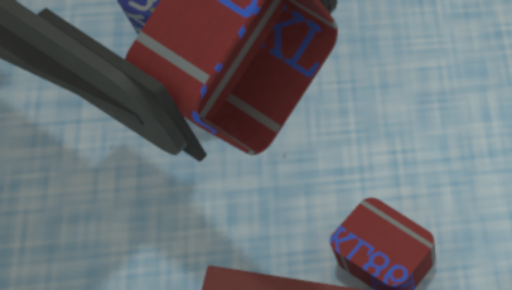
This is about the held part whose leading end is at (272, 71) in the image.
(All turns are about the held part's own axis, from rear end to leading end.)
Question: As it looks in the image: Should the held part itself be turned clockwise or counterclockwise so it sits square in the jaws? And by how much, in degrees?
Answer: 21 deg clockwise
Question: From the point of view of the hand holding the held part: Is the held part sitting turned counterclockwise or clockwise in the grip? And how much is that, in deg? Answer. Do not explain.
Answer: 21 deg clockwise
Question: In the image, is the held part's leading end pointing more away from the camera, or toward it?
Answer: toward
